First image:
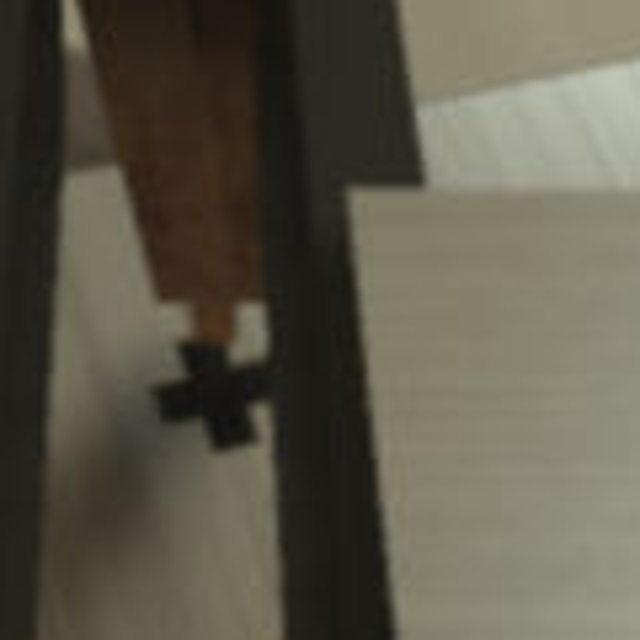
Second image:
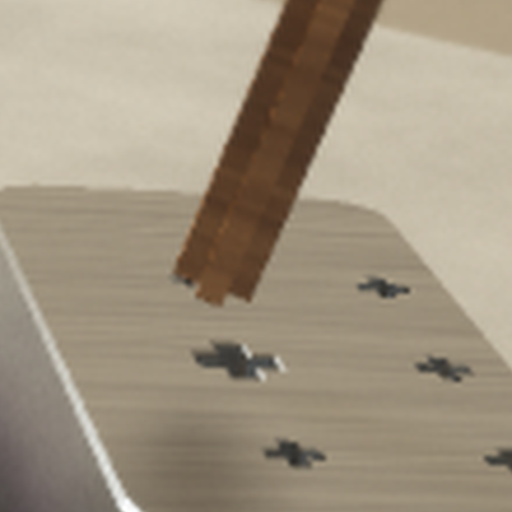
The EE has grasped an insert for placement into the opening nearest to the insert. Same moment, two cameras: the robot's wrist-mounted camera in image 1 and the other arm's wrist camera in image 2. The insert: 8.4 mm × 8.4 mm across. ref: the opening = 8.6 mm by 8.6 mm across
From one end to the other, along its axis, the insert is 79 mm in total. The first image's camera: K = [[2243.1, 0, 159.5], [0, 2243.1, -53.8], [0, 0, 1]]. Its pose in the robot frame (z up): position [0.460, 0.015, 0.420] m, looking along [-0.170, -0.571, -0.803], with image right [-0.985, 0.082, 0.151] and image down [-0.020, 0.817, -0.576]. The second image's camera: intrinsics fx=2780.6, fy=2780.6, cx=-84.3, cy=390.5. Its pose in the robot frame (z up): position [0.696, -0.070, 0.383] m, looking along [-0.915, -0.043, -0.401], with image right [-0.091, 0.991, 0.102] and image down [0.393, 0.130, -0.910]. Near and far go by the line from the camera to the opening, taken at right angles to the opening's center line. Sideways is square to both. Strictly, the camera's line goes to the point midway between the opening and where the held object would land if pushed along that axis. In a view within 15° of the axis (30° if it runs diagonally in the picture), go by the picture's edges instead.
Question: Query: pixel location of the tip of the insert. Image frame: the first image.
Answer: (217, 285)

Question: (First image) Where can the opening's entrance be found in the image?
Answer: (216, 389)

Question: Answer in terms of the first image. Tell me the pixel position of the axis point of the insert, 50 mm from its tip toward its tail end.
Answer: (174, 22)

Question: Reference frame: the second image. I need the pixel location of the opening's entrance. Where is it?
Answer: (237, 360)

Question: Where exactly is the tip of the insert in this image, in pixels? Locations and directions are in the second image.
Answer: (212, 282)

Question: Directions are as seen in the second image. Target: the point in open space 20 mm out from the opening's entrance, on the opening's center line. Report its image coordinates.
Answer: (267, 179)

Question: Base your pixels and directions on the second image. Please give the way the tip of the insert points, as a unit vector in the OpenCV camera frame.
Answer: [-0.27, 0.75, 0.60]

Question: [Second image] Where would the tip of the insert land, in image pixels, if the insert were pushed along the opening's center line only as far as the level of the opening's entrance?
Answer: (200, 359)

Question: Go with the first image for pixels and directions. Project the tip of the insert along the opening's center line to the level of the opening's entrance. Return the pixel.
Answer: (196, 339)

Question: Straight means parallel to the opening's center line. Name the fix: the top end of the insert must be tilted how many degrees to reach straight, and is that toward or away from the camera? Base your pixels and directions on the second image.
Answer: 13 degrees away from the camera

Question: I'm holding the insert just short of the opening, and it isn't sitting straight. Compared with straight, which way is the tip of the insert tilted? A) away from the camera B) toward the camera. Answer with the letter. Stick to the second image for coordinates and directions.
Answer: A

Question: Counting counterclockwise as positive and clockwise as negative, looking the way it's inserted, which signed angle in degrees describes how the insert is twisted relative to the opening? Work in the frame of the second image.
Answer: -18°

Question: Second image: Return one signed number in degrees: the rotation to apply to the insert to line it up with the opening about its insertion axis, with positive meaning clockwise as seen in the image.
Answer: -18

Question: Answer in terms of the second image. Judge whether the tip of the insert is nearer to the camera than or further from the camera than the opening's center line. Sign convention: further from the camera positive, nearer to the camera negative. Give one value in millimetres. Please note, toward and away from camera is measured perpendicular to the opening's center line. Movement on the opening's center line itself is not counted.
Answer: -1.3

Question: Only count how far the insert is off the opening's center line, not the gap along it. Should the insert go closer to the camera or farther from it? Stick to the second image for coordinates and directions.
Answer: Farther

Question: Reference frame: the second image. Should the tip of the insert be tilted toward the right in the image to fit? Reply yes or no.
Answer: yes

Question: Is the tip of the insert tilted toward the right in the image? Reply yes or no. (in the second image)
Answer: no

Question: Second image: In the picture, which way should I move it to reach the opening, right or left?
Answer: right

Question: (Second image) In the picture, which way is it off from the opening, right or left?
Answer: left
